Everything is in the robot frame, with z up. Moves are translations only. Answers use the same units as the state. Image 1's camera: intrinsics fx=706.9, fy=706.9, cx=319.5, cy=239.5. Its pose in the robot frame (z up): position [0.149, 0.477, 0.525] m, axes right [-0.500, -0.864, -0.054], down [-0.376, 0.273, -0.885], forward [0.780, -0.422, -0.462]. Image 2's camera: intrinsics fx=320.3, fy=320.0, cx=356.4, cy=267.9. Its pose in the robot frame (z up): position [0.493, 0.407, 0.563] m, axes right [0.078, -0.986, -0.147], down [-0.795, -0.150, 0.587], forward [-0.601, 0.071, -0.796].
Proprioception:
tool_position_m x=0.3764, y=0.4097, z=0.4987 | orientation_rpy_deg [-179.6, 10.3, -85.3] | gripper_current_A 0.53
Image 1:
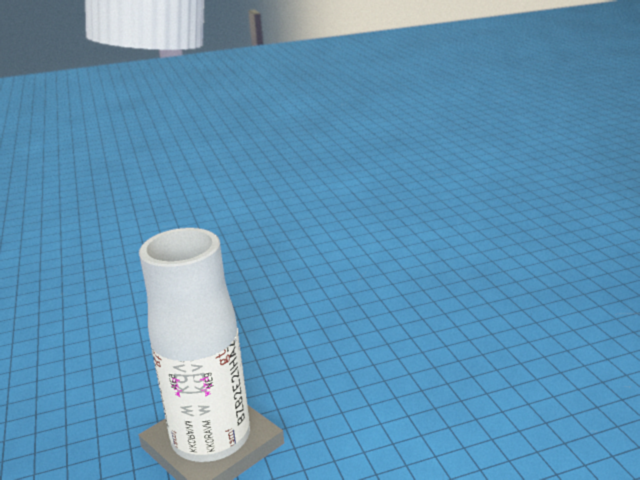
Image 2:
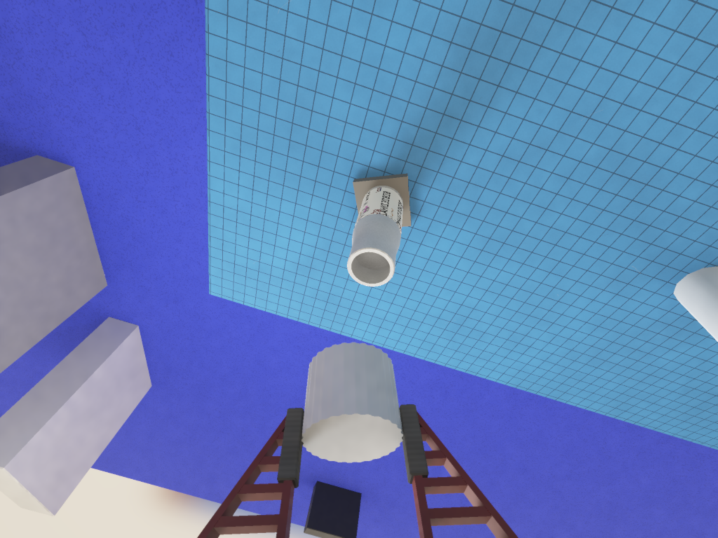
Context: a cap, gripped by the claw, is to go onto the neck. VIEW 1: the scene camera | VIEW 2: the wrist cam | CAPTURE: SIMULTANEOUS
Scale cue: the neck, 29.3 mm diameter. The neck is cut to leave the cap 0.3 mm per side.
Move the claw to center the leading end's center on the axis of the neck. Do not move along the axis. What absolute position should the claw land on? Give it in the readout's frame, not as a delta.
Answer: x=0.3763, y=0.4097, z=0.4987
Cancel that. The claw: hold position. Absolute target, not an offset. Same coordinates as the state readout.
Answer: x=0.3764, y=0.4097, z=0.4987
